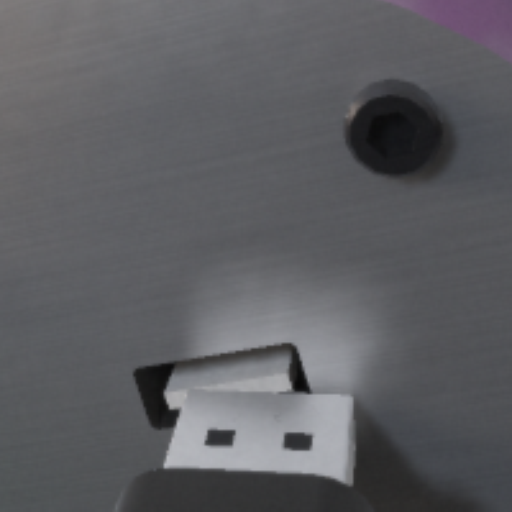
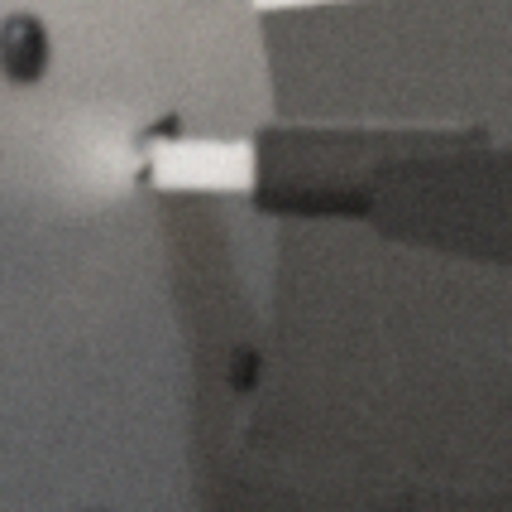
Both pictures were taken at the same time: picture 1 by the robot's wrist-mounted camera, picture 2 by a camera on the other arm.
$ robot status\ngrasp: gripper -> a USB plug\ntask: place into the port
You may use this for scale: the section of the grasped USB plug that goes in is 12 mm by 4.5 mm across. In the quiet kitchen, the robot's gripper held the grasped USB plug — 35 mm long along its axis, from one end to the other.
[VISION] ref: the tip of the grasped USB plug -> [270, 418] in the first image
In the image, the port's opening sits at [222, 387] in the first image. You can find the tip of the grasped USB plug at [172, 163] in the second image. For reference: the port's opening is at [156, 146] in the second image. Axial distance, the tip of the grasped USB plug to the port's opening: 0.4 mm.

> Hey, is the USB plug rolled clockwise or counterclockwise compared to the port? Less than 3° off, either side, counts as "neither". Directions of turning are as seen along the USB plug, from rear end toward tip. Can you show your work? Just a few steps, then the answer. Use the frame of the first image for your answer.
Across its tip, its midline runs from [188, 414] to [354, 421]
Matched to the port, that would run from [192, 431] to [351, 403]
So it's rolled about 13° clockwise
=> Clockwise

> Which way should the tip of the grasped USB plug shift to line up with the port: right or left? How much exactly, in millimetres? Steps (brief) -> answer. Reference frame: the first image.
Tip at [270, 418], port at [222, 387]
Gap along the axis ≈ 0.4 mm
Pushed straight in, it lands at [271, 414]
Its miss has a component of 55.1 px right
Scale that way ≈ 13.99 px/mm
Offset = 55.1 / 13.99 = 3.9 mm
=> Left, 3.9 mm

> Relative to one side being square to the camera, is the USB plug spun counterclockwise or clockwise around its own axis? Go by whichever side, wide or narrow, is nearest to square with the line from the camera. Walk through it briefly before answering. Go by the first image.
Across its tip, its midline runs from [188, 414] to [354, 421]
Square to the camera, that would run from [189, 398] to [353, 438]
So it's rolled about 13° counterclockwise
=> Counterclockwise

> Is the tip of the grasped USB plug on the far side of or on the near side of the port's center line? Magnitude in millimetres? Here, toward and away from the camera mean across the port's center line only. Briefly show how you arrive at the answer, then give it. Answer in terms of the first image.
The first image: tip at [270, 418], port at [222, 387]
The second image: tip at [172, 163], port at [156, 146]
Let g be the gap along the axis, d the offset away from the first image's camera, and s the offset to the right in the first image
s ≈ 3.9 mm
In the first image it looks 0.8 mm out along the axis: 0.58 g + 0.82 d - 0.03 s = 0.8
In the second image it looks 1.8 mm out along the axis: 0.91 g - 0.11 d + 0.41 s = 1.8
Solving: g = 0.3 mm, d = 0.9 mm
=> Far side, 0.9 mm
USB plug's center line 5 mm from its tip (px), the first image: [262, 462]
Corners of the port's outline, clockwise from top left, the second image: [130, 139], [177, 108], [181, 153], [135, 186]
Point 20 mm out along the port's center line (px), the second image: [327, 151]
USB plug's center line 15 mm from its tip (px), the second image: [298, 167]
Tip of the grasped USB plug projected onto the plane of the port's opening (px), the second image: [169, 163]
